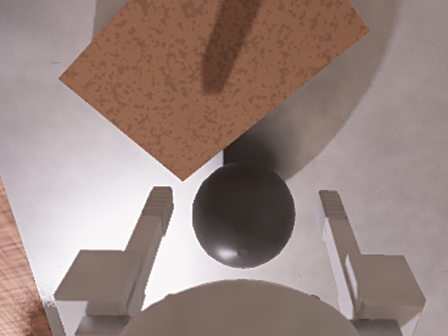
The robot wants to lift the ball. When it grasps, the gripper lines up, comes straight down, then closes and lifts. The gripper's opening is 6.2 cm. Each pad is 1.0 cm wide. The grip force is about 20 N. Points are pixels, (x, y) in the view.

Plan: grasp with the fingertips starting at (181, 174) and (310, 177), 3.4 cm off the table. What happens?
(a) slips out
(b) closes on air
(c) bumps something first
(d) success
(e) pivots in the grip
a
